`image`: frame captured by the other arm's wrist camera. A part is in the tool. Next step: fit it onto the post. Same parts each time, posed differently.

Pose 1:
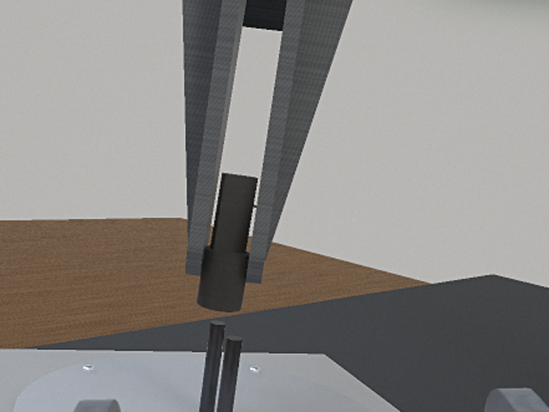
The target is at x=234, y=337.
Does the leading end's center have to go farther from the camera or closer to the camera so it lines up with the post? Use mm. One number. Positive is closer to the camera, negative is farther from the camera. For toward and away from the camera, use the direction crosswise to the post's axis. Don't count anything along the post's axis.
-3
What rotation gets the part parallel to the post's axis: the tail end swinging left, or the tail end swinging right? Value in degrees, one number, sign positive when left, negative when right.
+2
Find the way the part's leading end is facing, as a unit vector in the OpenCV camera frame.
[-0.17, 0.97, 0.18]

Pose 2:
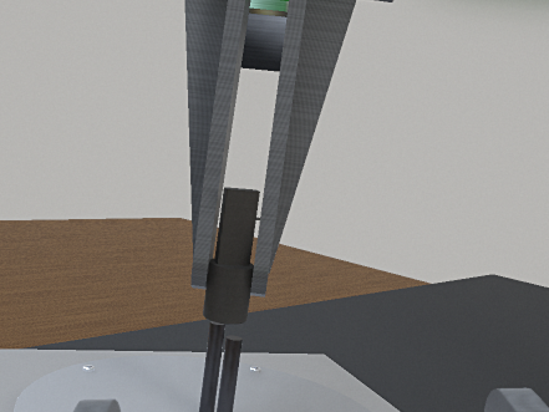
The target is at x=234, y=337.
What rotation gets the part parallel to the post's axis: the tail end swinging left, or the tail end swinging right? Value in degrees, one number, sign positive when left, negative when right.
0
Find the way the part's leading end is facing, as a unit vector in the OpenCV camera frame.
[-0.14, 0.96, 0.23]

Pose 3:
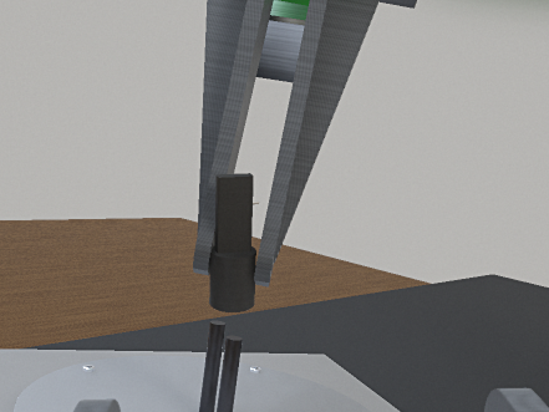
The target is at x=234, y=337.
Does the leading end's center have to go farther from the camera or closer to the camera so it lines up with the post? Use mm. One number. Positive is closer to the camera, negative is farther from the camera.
-3
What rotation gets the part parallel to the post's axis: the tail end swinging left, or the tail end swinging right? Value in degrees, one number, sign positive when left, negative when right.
-6
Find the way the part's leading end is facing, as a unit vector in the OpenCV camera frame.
[-0.04, 0.94, 0.35]

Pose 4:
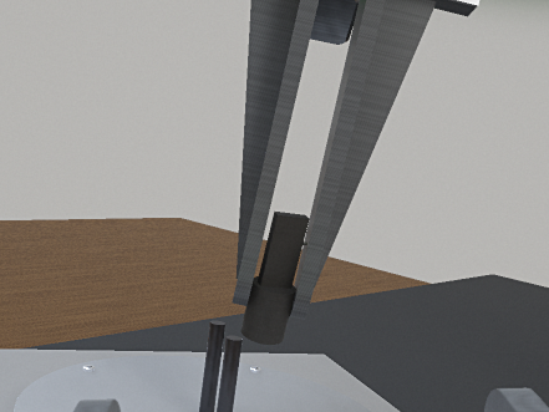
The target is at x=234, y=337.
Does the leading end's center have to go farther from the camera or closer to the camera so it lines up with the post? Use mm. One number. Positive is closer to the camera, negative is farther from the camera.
+3
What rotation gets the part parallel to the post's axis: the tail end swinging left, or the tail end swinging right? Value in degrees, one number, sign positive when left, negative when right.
+6
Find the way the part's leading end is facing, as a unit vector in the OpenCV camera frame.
[-0.23, 0.92, 0.32]

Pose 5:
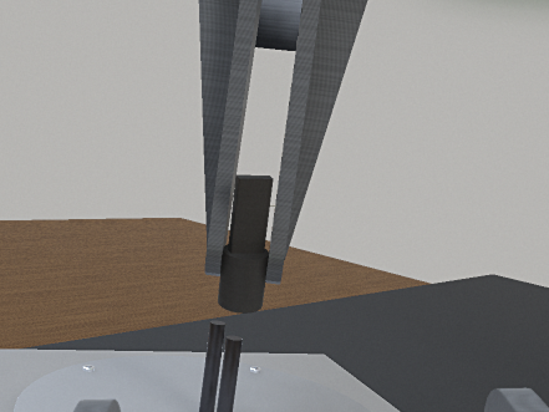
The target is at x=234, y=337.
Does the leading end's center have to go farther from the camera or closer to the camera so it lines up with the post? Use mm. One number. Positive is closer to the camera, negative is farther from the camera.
-3
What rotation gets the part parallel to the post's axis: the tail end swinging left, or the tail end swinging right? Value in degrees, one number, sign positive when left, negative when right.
-1
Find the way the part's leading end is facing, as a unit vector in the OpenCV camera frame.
[-0.12, 0.92, 0.36]

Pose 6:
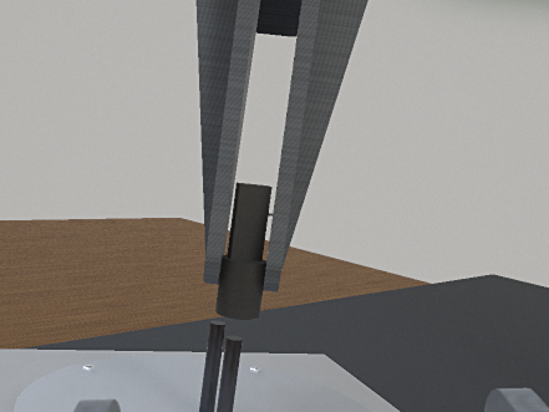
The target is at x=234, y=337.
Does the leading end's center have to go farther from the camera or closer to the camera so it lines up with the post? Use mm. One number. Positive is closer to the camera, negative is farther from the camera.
0
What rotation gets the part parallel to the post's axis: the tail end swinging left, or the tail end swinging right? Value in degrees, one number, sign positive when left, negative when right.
0
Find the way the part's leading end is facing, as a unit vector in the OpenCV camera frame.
[-0.13, 0.98, 0.17]

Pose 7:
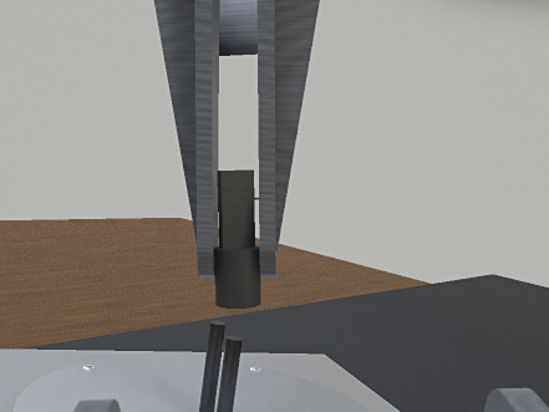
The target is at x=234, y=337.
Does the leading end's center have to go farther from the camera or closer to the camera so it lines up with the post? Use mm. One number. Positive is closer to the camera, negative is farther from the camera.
-6
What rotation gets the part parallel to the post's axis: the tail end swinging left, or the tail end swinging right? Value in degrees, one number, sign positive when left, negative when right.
-9
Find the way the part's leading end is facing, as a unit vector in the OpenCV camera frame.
[0.01, 0.99, 0.14]

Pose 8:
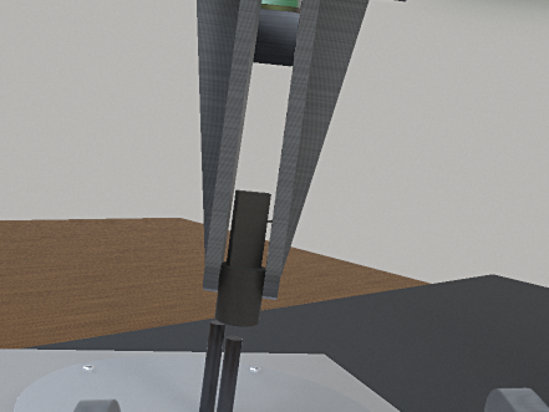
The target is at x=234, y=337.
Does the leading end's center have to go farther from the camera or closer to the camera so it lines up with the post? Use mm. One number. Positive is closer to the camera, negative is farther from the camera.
0
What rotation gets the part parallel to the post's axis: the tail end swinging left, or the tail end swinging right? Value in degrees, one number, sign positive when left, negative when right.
0
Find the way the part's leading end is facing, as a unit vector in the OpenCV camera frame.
[-0.14, 0.98, 0.17]
